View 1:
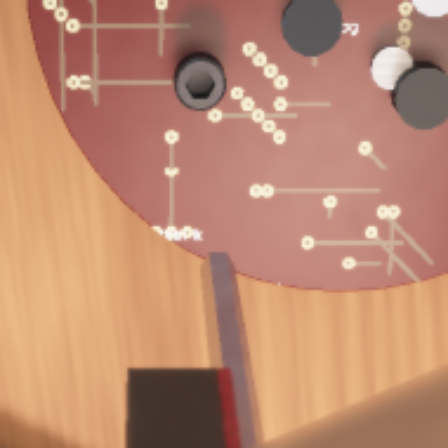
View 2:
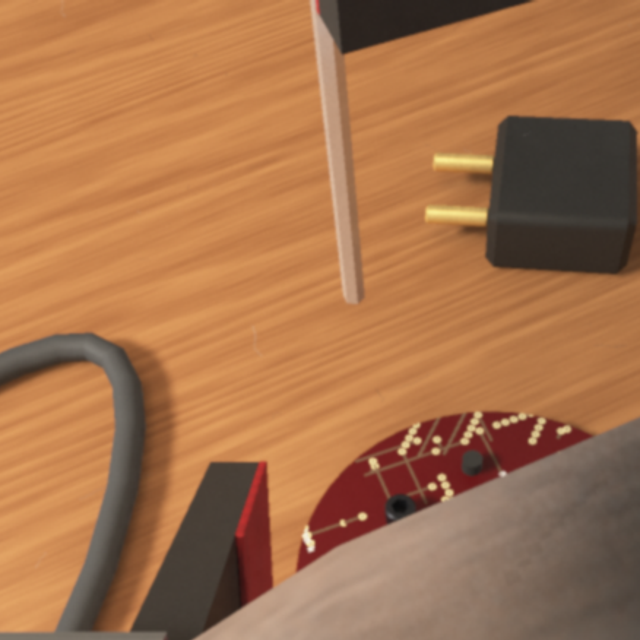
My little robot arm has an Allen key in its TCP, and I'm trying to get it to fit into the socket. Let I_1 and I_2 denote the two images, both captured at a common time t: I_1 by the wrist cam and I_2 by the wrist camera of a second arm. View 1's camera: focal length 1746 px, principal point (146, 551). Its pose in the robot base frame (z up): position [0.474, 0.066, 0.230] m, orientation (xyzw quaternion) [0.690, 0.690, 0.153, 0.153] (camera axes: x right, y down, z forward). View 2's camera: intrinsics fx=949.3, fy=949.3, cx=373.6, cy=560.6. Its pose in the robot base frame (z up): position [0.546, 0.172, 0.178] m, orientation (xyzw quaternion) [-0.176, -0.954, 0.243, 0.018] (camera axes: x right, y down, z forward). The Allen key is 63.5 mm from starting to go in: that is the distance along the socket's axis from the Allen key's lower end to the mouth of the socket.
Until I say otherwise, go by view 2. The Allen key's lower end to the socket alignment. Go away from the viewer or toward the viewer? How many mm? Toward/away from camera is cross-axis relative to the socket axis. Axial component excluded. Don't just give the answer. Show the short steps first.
Tip at (354, 297), socket at (400, 506)
Gap along the axis ≈ 63.5 mm
Pushed straight in, it lands at (375, 514)
Its miss has a component of 6.0 px toward the viewer
Scale that way ≈ 4.09 px/mm
Offset = 6.0 / 4.09 = 1.5 mm
Final answer: 1.5 mm away
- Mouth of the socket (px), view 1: (200, 84)
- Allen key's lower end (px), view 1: (217, 266)
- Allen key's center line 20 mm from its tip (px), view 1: (226, 332)
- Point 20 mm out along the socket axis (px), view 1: (205, 116)
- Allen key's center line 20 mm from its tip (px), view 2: (343, 189)
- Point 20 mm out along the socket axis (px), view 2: (397, 451)
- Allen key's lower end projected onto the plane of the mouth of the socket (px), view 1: (198, 129)
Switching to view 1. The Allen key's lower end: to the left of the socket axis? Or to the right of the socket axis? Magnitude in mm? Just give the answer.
0.1 mm left
